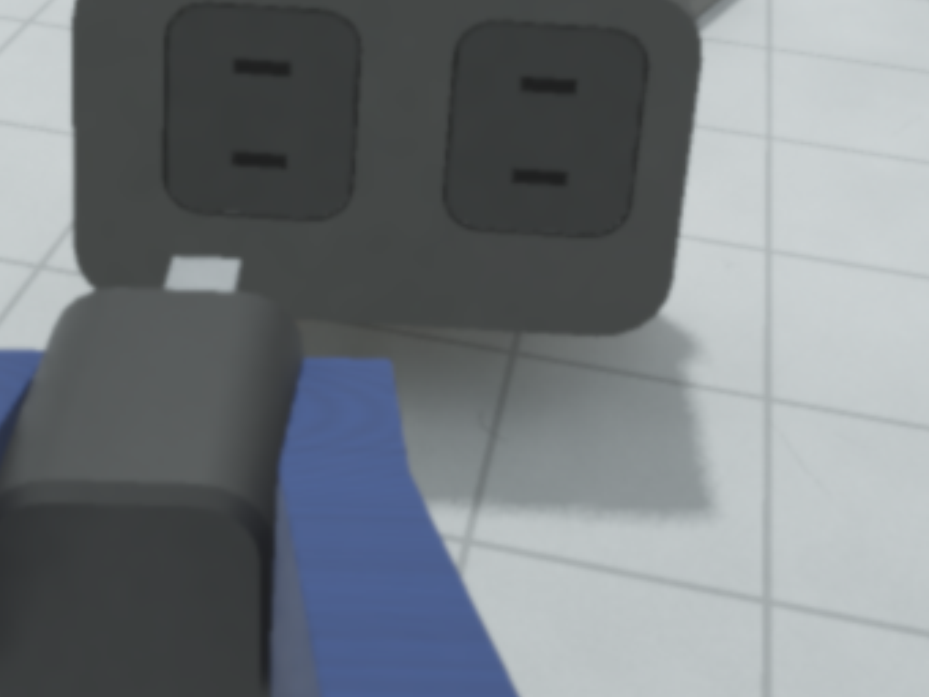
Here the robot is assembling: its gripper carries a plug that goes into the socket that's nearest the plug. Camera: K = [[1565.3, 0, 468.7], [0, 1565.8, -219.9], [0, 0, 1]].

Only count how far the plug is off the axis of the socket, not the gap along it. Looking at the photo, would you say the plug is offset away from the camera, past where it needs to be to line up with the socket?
No
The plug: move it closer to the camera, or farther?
Farther
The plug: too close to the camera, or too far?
Too close
